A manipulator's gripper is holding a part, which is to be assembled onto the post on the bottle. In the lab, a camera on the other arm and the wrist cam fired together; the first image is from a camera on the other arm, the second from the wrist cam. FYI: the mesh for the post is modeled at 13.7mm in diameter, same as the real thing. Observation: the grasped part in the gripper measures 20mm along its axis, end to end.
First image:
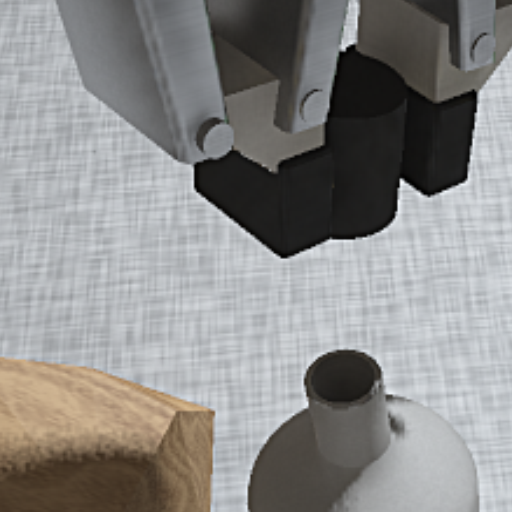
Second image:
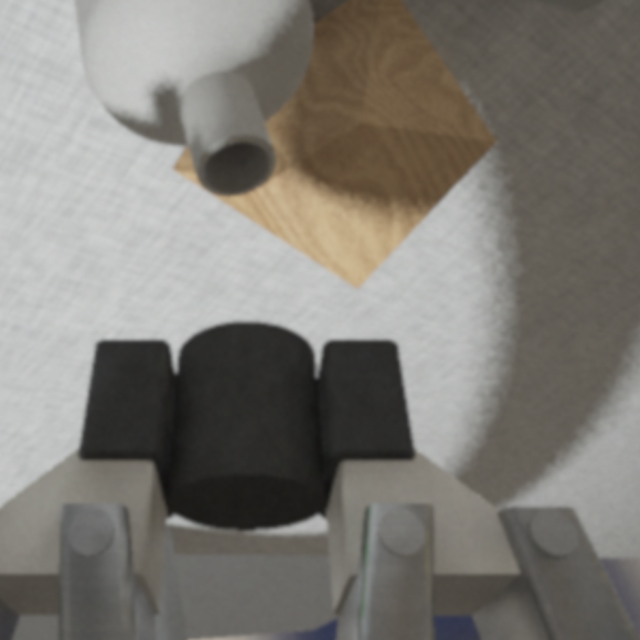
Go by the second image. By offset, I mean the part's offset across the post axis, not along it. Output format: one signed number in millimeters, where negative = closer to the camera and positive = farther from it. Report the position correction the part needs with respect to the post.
-1.4

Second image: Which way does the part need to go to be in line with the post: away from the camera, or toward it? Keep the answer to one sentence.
It needs to go toward the camera.

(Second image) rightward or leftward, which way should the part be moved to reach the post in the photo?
rightward

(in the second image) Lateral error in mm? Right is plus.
-6.3 mm
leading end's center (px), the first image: (335, 204)
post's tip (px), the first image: (343, 378)
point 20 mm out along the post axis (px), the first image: (328, 297)
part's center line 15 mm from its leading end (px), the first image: (340, 115)
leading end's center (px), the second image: (246, 358)
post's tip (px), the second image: (236, 168)
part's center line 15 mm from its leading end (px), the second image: (246, 463)
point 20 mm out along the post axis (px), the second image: (265, 260)
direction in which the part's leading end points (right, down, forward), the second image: [0.00, -0.78, 0.62]
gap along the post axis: 34.2 mm
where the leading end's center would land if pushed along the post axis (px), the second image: (201, 184)
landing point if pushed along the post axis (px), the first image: (359, 351)
